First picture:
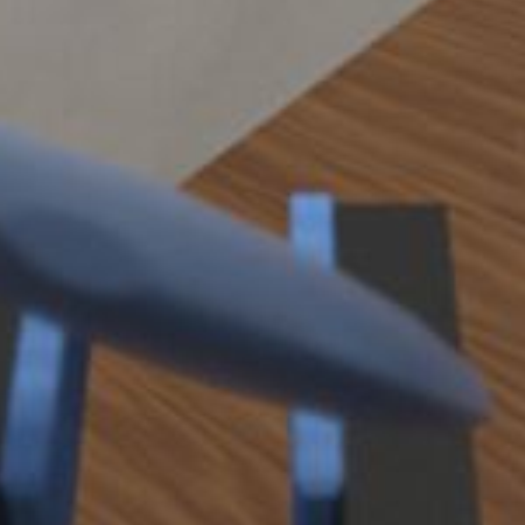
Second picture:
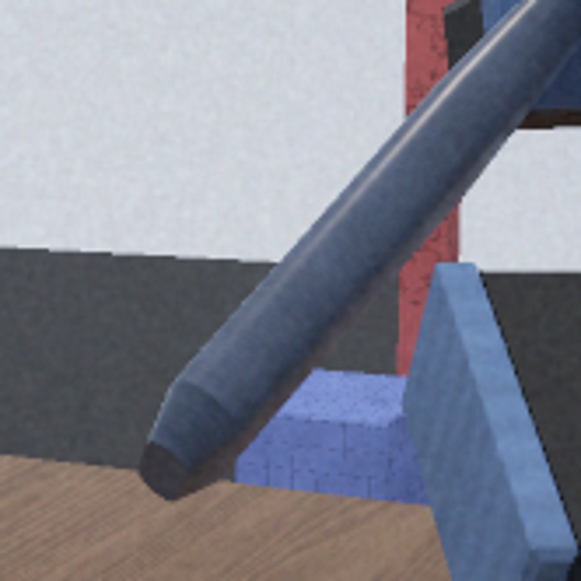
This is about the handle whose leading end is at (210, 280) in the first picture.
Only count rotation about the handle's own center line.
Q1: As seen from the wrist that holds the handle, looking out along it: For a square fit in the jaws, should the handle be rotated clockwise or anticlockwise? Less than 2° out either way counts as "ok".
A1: anticlockwise

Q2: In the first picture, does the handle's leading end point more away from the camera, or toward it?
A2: away

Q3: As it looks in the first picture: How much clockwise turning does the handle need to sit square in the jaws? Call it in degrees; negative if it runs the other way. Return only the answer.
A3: -23
